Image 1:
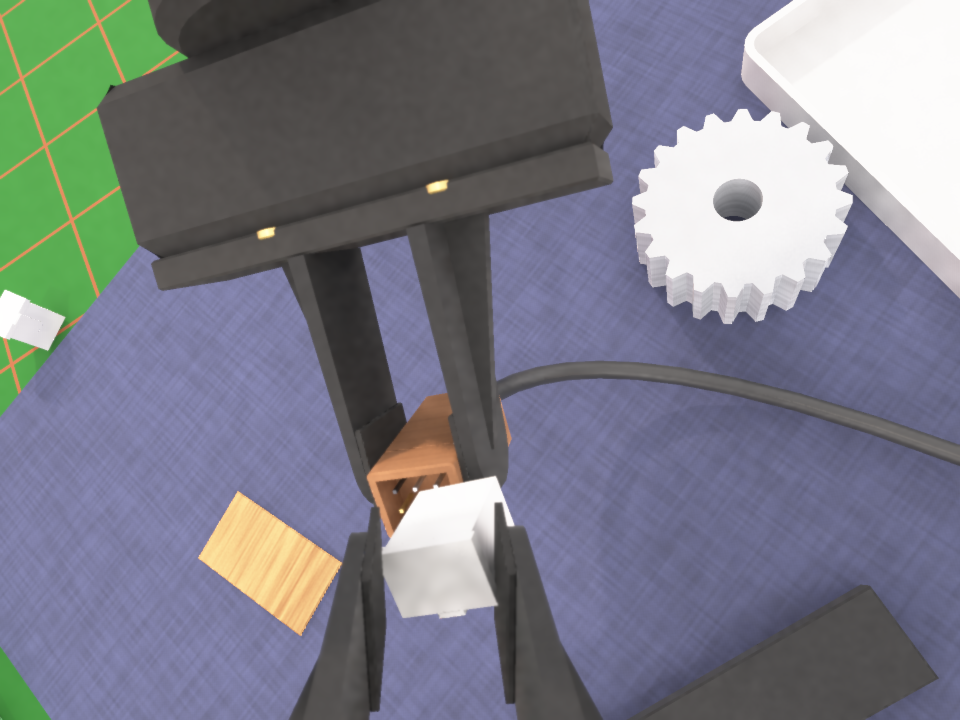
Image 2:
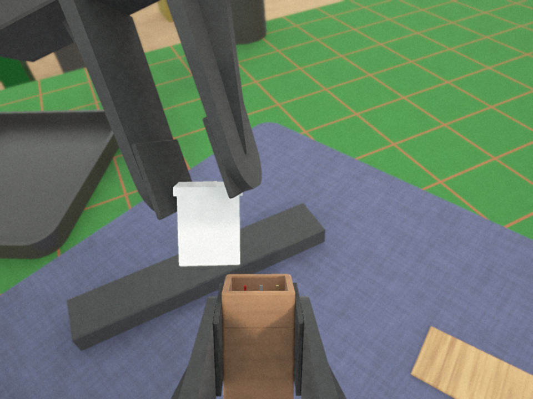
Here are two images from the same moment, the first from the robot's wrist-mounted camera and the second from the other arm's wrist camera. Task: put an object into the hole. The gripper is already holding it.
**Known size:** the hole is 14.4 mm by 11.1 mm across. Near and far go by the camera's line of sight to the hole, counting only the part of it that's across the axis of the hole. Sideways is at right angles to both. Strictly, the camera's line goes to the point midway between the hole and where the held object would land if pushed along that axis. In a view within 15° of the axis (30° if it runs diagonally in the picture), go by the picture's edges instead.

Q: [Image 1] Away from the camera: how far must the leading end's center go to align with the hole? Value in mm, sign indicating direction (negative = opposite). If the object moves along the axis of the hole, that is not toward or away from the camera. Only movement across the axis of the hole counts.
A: 8.6
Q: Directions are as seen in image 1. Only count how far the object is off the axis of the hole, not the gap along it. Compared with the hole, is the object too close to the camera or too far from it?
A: Too close
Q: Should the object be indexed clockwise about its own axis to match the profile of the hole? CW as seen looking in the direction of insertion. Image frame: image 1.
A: yes
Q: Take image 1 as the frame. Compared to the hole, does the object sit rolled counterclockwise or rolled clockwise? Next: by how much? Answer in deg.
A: counterclockwise, 5°
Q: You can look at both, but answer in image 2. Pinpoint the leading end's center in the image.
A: (210, 258)
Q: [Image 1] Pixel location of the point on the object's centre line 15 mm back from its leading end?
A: (442, 564)
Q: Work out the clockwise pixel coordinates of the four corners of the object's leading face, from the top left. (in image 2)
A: (184, 253), (238, 252), (239, 265), (179, 266)
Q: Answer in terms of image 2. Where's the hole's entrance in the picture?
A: (258, 282)
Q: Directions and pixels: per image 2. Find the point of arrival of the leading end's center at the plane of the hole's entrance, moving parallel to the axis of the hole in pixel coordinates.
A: (211, 284)
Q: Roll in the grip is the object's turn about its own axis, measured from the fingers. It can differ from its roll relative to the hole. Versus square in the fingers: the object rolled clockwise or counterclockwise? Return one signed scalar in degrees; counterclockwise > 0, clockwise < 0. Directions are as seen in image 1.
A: 20
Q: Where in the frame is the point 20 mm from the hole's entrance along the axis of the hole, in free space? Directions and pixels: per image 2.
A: (258, 205)
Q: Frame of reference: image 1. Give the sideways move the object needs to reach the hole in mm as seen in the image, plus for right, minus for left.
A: -8.3 mm
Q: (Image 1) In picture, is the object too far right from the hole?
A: Yes
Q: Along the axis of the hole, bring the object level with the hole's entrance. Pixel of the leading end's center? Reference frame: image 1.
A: (477, 490)
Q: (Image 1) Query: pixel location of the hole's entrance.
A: (419, 503)
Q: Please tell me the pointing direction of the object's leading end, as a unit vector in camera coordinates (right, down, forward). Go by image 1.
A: [0.24, -0.35, 0.90]
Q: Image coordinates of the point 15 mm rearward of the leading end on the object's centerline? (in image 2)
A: (209, 199)
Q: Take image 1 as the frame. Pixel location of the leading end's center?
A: (468, 511)
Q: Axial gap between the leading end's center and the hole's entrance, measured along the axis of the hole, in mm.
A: 6.8 mm
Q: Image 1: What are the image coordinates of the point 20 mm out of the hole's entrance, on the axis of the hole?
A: (379, 571)
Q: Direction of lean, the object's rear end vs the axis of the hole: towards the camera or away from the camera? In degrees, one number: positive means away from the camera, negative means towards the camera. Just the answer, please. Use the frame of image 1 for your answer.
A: -1
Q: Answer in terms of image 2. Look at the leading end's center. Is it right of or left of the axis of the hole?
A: left
